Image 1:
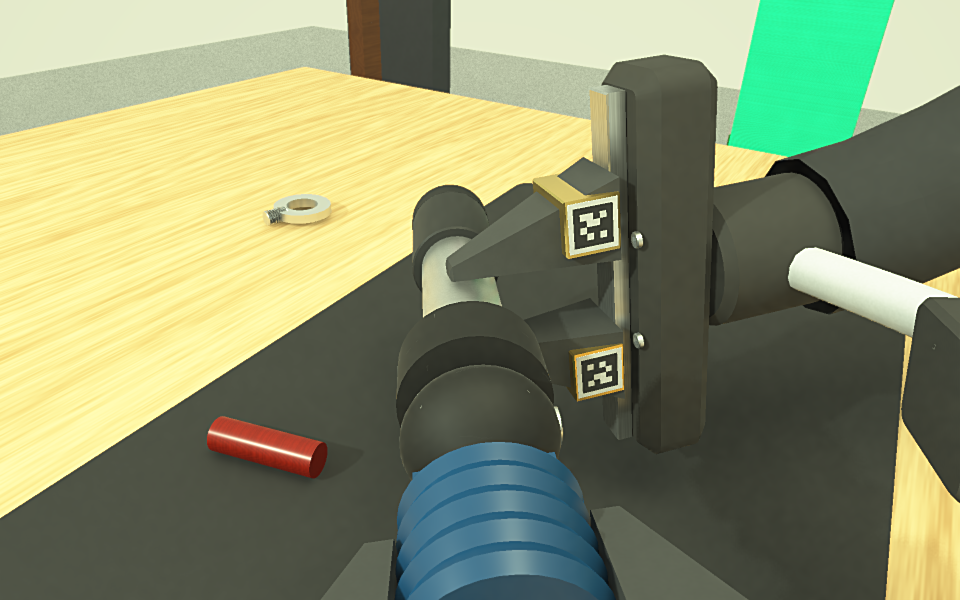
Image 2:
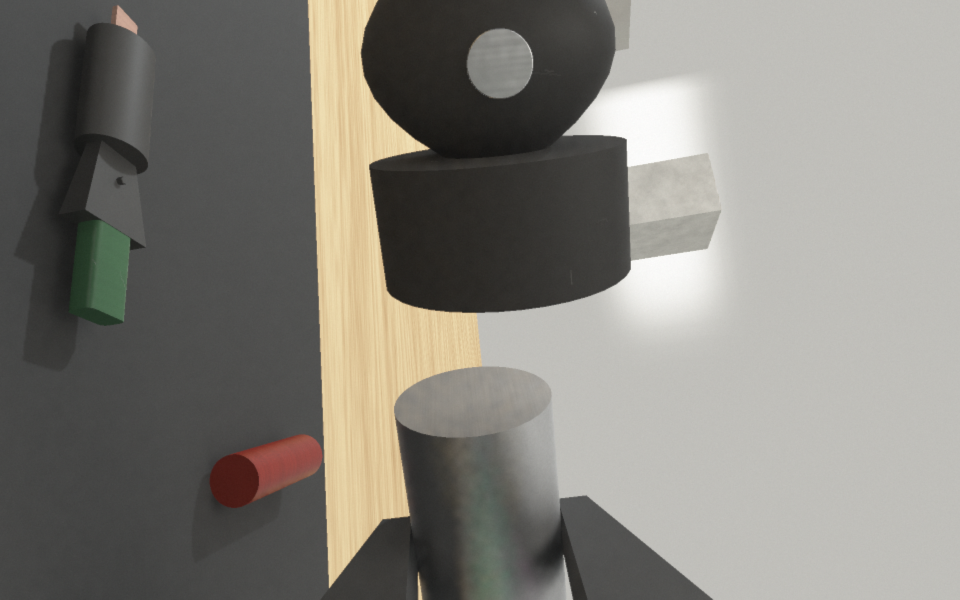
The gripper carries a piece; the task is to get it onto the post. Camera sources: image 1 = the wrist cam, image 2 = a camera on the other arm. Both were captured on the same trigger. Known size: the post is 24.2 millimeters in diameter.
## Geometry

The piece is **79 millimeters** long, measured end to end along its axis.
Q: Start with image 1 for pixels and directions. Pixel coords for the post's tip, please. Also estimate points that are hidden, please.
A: (467, 351)
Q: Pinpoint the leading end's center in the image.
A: (470, 365)
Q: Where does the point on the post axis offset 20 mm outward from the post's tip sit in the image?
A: (473, 391)
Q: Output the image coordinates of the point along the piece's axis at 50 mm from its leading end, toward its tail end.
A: (490, 508)
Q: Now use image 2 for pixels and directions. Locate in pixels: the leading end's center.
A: (507, 273)
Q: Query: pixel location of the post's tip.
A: (472, 398)
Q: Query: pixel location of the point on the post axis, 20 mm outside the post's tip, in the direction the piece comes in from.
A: (458, 272)
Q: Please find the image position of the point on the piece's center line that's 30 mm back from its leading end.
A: (487, 55)
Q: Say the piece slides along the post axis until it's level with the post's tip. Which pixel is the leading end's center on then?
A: (518, 393)
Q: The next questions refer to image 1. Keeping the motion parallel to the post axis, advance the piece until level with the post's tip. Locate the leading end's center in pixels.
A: (464, 328)
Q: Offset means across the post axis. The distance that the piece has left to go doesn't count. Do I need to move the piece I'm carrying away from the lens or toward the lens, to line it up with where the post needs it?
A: I need to move it away from the lens.
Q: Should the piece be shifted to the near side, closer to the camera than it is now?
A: No
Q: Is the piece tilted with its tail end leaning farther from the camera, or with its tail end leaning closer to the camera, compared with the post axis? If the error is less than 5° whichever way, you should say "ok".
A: ok
